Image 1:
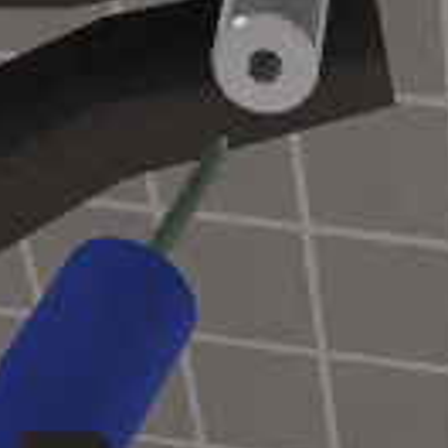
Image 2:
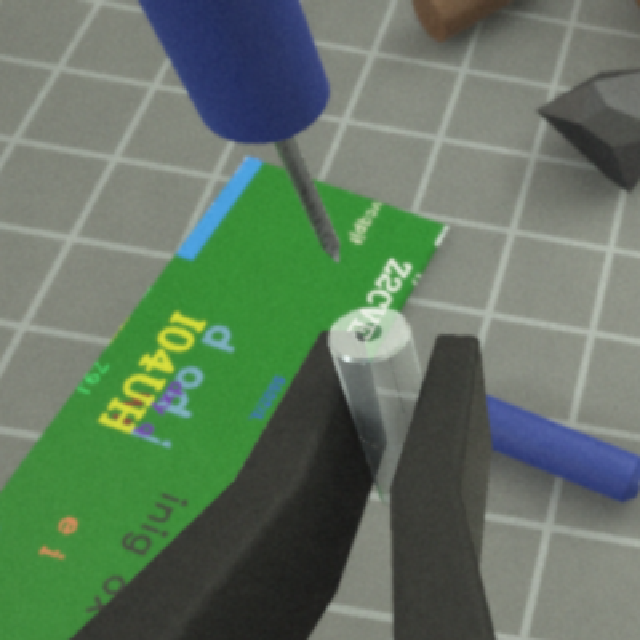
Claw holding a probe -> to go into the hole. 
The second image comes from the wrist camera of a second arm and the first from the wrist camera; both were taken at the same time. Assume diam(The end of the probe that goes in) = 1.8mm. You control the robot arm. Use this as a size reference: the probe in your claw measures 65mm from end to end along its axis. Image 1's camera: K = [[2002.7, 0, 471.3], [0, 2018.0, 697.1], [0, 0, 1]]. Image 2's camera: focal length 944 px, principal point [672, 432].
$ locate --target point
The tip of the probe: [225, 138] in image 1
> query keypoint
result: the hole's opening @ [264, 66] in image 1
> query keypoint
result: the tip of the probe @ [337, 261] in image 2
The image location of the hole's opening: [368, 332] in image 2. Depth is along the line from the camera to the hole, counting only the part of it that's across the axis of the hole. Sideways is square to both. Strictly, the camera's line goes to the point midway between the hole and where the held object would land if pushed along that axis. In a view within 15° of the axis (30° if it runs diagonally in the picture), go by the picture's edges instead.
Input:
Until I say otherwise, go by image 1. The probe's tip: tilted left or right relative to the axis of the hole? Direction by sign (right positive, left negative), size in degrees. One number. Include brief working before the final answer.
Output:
Tip at [225, 138]
30 mm back along its center line: [88, 365]
If it were straight, that would be at [181, 357]
The difference has a component of 91.3 px left
At about 14.65 px/mm, that's 91.3 / 14.65 = 6.2 mm
Its back end leans asin(6.2 / 30) = 12° that way, so its tip points right
Answer: 12

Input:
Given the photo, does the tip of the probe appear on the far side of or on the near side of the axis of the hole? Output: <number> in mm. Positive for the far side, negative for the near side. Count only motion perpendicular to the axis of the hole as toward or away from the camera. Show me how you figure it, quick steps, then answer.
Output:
Image 1: tip at [225, 138], hole at [264, 66]
Image 2: tip at [337, 261], hole at [368, 332]
Let g be the gap along the axis, d the offset away from image 1's camera, and s the offset to the right in image 1
s ≈ -2.0 mm
In image 1 it looks 6.0 mm out along the axis: 0.47 g + 0.88 d + 0.01 s = 6.0
In image 2 it looks 7.5 mm out along the axis: 0.74 g - 0.49 d + 0.47 s = 7.5
Solving: g = 11.8 mm, d = 0.6 mm
Answer: 0.6

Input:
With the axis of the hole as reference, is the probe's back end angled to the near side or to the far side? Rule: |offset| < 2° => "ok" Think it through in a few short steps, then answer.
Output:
If it were straight, the probe would be seen about 30° from end-on
It's seen about 37° from end-on
Its back end leans 37 - 30 = 7° to the far side, so its tip points to the near side
Answer: far side
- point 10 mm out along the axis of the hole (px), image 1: [253, 126]
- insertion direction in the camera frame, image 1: [0.01, -0.70, 0.71]
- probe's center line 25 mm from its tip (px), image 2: [250, 64]
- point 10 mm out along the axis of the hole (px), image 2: [348, 262]
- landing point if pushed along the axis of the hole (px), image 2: [362, 345]
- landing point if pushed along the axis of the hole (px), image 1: [240, 67]

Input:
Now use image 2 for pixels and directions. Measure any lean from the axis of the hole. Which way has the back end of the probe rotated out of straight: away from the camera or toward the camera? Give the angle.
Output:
Toward the camera, 12°
